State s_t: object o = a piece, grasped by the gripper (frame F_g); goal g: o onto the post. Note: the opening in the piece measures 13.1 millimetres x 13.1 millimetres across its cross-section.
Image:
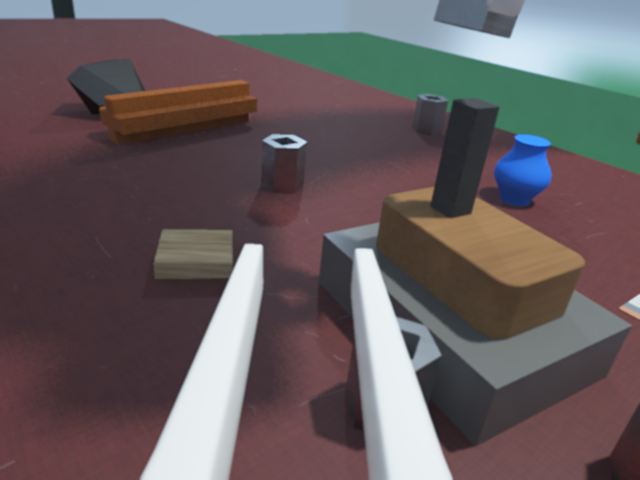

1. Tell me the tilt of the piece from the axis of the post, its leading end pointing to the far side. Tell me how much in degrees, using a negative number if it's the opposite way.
-6

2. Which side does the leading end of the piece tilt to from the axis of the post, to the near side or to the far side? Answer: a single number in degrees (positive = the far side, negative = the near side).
-6

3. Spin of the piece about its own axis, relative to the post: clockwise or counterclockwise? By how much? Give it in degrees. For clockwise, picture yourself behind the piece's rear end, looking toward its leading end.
Clockwise, 2°

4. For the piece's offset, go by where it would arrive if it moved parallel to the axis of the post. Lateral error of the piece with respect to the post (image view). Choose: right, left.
Left

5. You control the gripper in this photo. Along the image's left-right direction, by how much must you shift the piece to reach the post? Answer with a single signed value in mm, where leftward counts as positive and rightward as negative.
-7.8 mm

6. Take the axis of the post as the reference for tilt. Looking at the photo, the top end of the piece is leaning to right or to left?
right

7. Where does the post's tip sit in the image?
(476, 103)

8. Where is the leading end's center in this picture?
(470, 29)

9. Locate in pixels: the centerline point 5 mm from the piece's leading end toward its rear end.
(475, 14)

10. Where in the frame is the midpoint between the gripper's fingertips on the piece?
(480, 11)

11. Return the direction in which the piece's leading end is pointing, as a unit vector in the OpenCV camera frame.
[-0.21, 0.88, 0.42]

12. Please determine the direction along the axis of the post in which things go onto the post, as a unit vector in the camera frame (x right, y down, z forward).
[-0.09, 0.87, 0.49]

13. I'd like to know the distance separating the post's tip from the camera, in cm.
20.4 cm

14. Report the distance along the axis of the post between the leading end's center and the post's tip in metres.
0.0246 m

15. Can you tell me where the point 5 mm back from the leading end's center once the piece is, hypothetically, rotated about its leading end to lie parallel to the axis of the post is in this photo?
(473, 14)

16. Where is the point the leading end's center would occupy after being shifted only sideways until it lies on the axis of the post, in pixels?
(493, 32)

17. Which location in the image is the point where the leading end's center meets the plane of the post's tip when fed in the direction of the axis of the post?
(455, 99)

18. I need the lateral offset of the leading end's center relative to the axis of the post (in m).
0.0079 m

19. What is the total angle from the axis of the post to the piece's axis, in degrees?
8°
